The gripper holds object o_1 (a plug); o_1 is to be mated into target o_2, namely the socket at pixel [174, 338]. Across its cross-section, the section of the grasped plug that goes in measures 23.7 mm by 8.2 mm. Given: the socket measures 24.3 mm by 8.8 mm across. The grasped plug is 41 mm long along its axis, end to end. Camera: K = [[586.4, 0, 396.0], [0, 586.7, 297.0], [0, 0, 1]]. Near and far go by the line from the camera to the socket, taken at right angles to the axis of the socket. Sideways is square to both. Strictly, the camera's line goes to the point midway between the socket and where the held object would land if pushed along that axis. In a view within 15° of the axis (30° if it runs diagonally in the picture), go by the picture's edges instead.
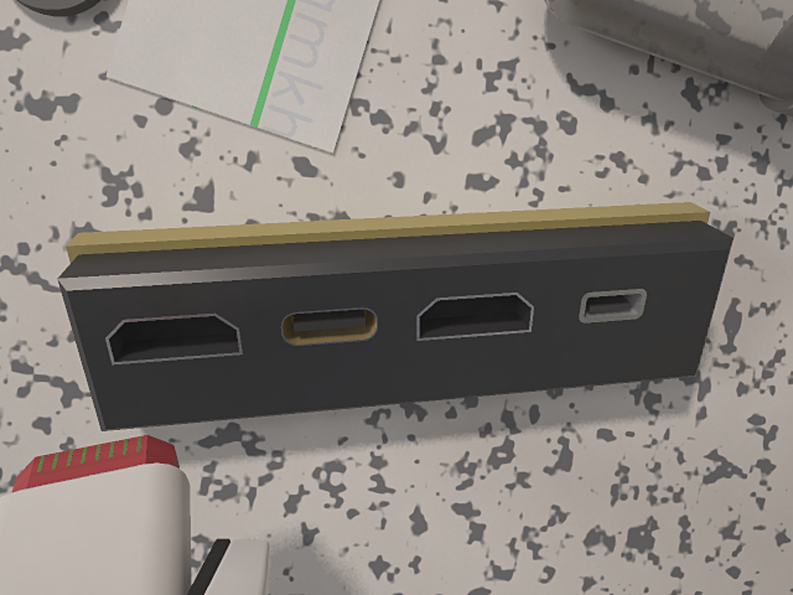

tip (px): (99, 462)
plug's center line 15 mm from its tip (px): (87, 537)
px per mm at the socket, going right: 5.3
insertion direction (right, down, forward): [-0.15, -0.44, 0.88]
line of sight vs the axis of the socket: 32°
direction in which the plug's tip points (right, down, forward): [-0.30, -0.49, 0.82]
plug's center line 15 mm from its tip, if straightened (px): (67, 535)
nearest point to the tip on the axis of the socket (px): (144, 417)
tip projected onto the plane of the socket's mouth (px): (136, 377)
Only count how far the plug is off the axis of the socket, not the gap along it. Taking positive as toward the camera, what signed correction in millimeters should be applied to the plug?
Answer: +11.4 mm
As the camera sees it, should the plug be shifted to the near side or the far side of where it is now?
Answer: the near side
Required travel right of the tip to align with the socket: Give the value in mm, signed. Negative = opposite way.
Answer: 3.9
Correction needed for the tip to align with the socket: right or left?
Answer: right
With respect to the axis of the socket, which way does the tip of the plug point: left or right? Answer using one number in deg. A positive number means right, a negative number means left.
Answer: -10
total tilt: 10°
